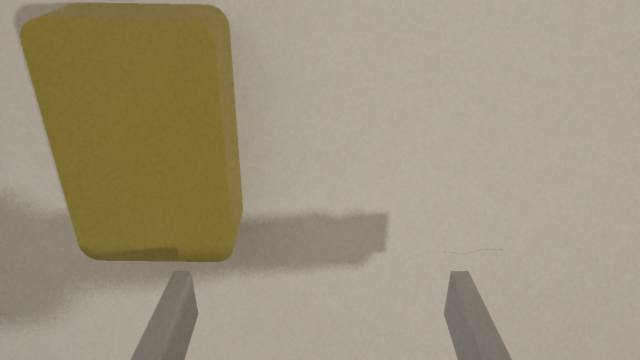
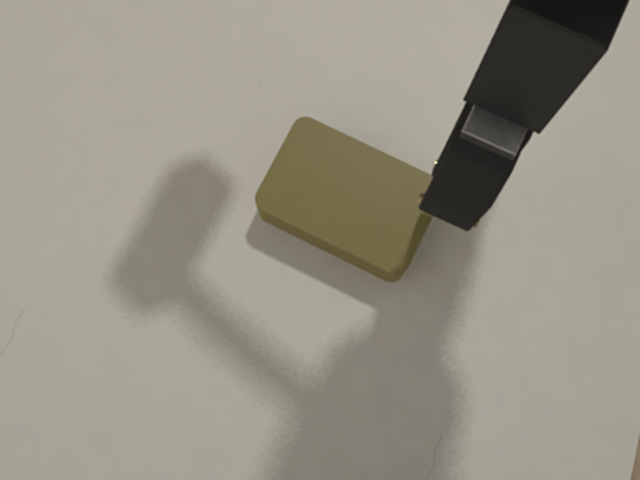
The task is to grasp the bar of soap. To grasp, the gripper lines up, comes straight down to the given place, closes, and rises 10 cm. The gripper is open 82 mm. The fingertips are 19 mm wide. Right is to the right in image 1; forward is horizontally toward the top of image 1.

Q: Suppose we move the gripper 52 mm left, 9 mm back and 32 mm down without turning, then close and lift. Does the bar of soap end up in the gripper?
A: No

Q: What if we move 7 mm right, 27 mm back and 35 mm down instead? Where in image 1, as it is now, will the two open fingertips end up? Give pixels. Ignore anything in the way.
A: (238, 284) and (435, 284)

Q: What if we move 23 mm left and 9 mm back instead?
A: (130, 313) and (375, 312)
